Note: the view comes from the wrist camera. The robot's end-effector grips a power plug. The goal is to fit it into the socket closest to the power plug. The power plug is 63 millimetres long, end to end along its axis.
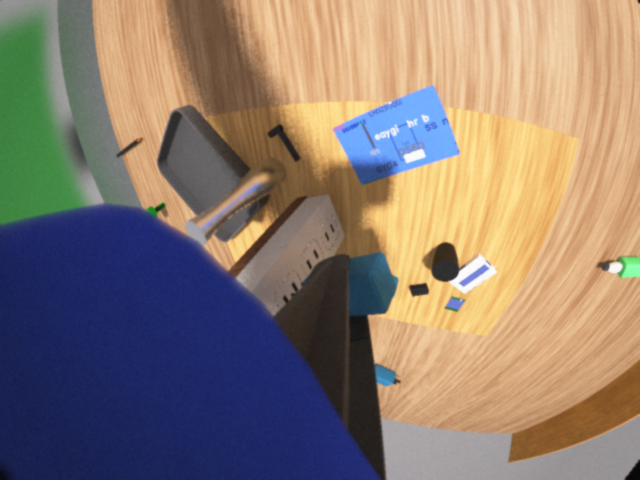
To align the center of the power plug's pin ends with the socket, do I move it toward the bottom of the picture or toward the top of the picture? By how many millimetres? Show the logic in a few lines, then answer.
Tip at (297,292), socket at (290,293)
Gap along the axis ≈ 6.9 mm
Pushed straight in, it lands at (289,291)
Its miss has a component of 2.1 px toward the top of the picture
Scale that way ≈ 1.44 px/mm
Offset = 2.1 / 1.44 = 1.5 mm
Final answer: 1.5 mm down
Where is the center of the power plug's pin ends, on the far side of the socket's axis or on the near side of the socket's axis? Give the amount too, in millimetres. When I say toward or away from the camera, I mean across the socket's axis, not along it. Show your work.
Tip at (297,292), socket at (290,293)
Gap along the axis ≈ 6.9 mm
Pushed straight in, it lands at (289,291)
Its miss has a component of 1.5 px to the near side
Scale that way ≈ 0.91 px/mm
Offset = 1.5 / 0.91 = 1.6 mm
Final answer: 1.6 mm to the near side
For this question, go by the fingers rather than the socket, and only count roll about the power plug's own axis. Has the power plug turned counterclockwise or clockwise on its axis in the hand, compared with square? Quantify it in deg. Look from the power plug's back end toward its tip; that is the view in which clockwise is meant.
6° counterclockwise
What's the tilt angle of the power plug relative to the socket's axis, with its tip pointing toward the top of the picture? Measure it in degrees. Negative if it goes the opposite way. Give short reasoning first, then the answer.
Tip at (297,292)
50 mm back along its center line: (364,284)
If it were straight, that would be at (368,295)
The difference has a component of 10.3 px toward the top of the picture
At about 1.77 px/mm, that's 10.3 / 1.77 = 5.8 mm
Its back end leans asin(5.8 / 50) = 7° that way, so its tip points toward the bottom of the picture
Final answer: -7
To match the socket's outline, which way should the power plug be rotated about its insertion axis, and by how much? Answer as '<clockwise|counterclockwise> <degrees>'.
counterclockwise 11
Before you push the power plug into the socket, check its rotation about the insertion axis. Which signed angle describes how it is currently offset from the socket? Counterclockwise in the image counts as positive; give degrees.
-11°
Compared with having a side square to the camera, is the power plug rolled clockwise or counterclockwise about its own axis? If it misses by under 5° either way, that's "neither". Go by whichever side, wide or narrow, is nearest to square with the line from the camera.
Counterclockwise
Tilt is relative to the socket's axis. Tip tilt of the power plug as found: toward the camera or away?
As found, the tip is tilted 6° away from the camera.
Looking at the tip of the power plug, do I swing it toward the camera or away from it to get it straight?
Toward
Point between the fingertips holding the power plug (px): (342,284)
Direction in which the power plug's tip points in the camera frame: [-0.79, 0.22, 0.58]
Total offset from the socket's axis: 2.2 mm
